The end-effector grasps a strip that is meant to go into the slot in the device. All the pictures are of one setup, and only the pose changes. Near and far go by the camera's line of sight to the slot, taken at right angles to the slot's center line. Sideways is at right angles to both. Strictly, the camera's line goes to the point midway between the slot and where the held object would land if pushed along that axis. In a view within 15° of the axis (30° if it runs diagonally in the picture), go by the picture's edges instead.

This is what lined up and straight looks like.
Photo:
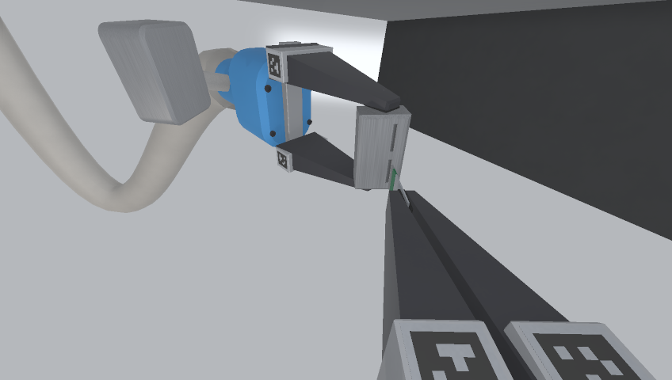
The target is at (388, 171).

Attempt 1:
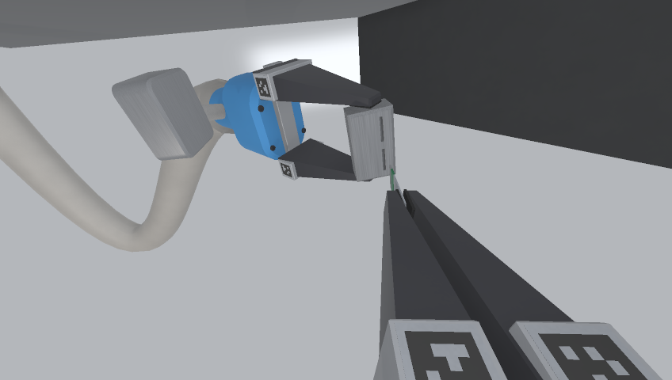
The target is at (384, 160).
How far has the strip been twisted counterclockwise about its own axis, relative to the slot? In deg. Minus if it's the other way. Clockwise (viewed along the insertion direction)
0
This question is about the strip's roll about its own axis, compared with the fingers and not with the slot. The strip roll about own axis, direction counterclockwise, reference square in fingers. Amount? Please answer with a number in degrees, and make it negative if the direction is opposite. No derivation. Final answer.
10

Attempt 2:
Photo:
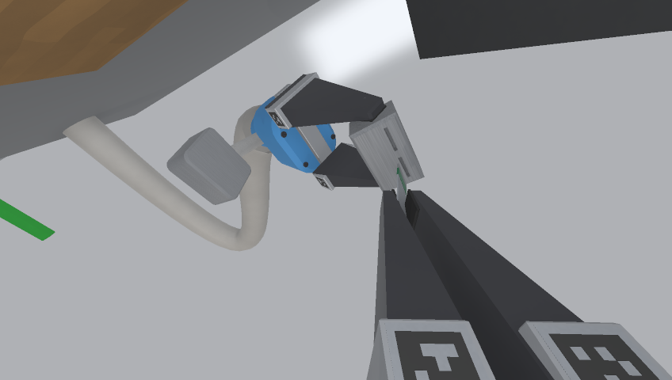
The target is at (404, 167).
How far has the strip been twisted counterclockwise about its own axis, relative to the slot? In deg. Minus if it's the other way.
-5
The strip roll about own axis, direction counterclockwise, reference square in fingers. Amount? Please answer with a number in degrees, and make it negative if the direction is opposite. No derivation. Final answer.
26

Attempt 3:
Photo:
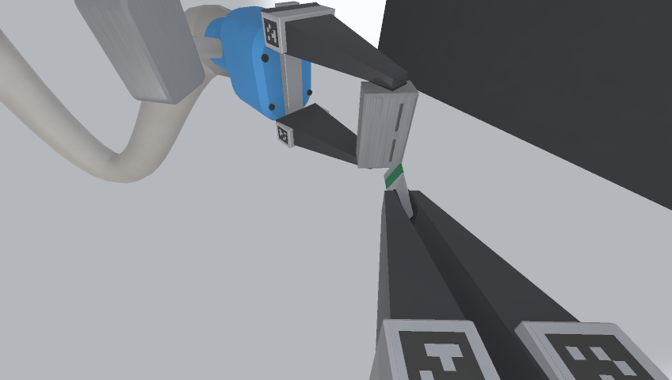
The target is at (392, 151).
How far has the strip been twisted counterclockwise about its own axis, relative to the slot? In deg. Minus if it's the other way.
-22
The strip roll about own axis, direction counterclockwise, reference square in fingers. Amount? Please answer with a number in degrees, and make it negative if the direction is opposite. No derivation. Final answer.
-22
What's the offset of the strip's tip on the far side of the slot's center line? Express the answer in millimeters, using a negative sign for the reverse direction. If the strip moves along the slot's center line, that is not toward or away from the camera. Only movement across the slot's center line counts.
0.4

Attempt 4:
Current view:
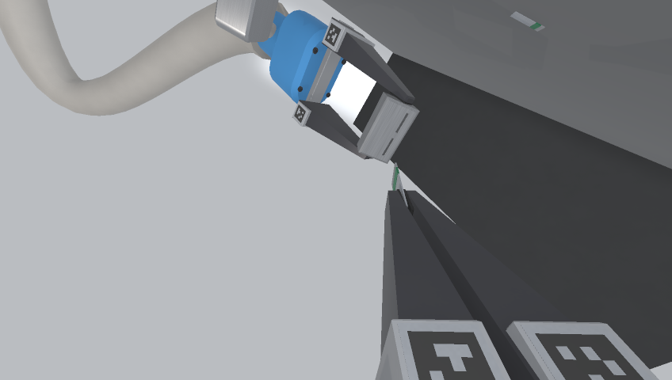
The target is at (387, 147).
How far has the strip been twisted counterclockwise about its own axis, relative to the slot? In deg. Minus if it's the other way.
25
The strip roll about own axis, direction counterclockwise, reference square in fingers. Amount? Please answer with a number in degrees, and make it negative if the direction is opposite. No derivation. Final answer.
2
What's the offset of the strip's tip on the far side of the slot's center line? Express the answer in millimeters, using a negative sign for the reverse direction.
-9.9
